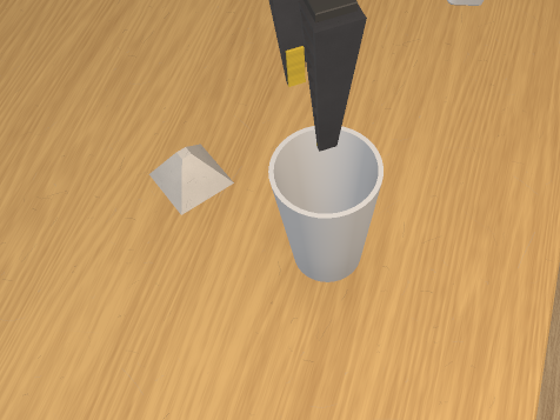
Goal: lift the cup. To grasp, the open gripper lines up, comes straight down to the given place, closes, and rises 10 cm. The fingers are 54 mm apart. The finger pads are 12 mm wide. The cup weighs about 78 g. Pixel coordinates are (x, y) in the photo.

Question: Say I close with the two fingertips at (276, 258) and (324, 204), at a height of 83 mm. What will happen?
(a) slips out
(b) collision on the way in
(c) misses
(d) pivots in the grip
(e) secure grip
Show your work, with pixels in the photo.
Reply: Way in: clear.
The fingers overlap it by 29 mm from their tips.
Width at the pads: 7 mm
Once gripped, the pads press on it head-on.
Weight: about 78 g
Center of mass: (326, 216), 36 mm horizontally from the middle of where it's gripped
The pads can hold that.
Answer: e
